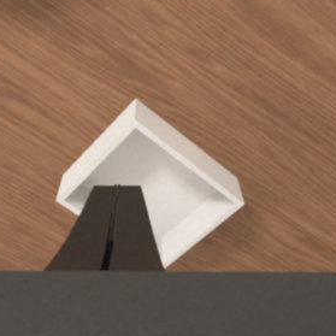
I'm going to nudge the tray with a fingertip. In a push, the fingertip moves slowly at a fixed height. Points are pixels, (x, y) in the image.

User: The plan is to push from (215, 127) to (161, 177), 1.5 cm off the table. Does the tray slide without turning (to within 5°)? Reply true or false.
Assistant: true
